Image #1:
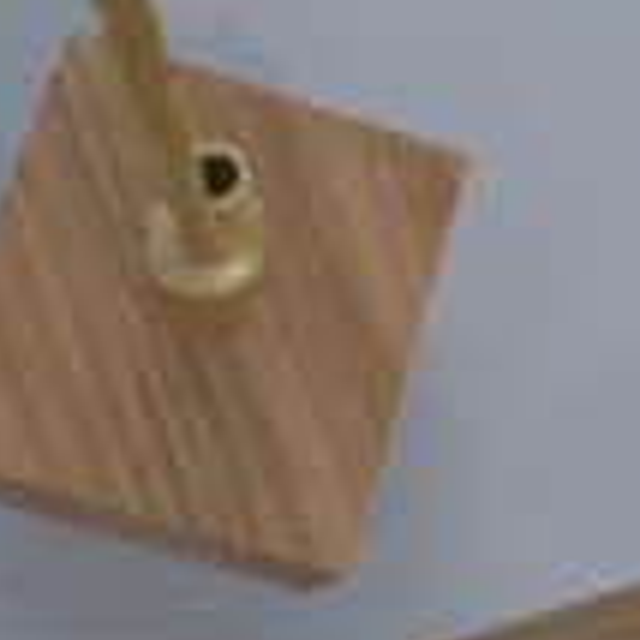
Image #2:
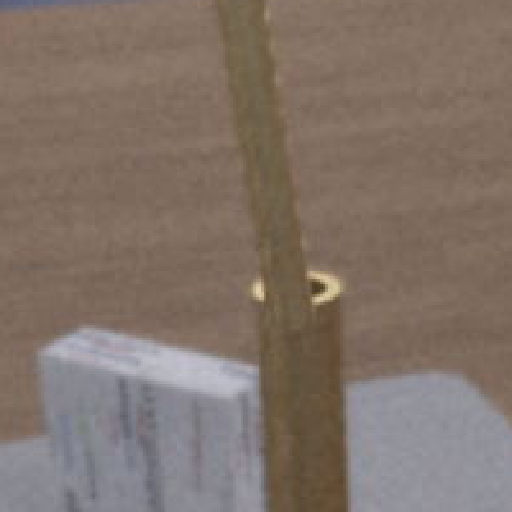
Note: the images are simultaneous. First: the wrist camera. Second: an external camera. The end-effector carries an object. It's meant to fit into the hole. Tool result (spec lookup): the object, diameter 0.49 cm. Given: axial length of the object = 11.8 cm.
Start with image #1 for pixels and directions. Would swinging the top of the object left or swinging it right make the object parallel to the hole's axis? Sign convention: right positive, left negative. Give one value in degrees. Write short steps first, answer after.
Lower end at (202, 248)
50 mm back along its center line: (162, 124)
If it were straight, that would be at (211, 140)
The difference has a component of 50.3 px left
At about 9.88 px/mm, that's 50.3 / 9.88 = 5.1 mm
Its top leans asin(5.1 / 50) = 6° that way, so its lower end points right
Final answer: +6
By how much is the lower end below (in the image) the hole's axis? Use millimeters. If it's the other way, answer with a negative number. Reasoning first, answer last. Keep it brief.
Lower end at (202, 248), hole at (214, 175)
Gap along the axis ≈ 0.4 mm
Pushed straight in, it lands at (202, 249)
Its miss has a component of 73.9 px down in the image
Scale that way ≈ 7.4 px/mm
Offset = 73.9 / 7.4 = 10.0 mm
Final answer: +10.0
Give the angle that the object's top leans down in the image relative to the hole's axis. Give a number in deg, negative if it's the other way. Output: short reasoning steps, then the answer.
Lower end at (202, 248)
50 mm back along its center line: (162, 124)
If it were straight, that would be at (211, 140)
The difference has a component of 14.0 px up in the image
At about 9.31 px/mm, that's 14.0 / 9.31 = 1.5 mm
Its top leans asin(1.5 / 50) = 2° that way, so its lower end points down in the image
Final answer: -2
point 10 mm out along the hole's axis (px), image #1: (216, 155)
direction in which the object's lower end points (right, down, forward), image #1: [-0.11, 0.40, 0.91]
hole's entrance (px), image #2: (297, 288)
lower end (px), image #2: (292, 322)
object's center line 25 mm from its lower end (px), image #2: (253, 85)
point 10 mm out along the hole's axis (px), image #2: (292, 200)
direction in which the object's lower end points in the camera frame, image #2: [0.10, 0.88, 0.45]
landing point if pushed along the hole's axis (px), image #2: (292, 325)
